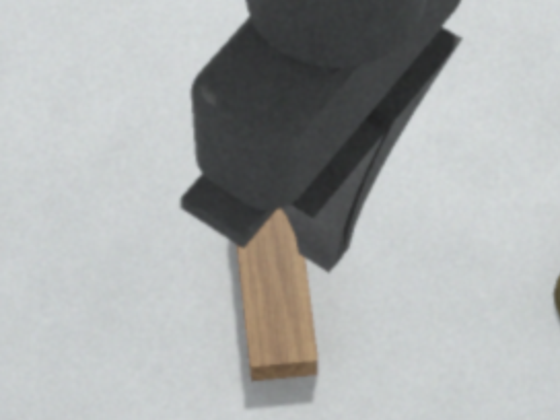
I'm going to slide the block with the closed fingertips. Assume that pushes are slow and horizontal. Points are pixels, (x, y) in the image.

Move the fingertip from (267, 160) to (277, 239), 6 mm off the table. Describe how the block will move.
It slides along with almost no turn.
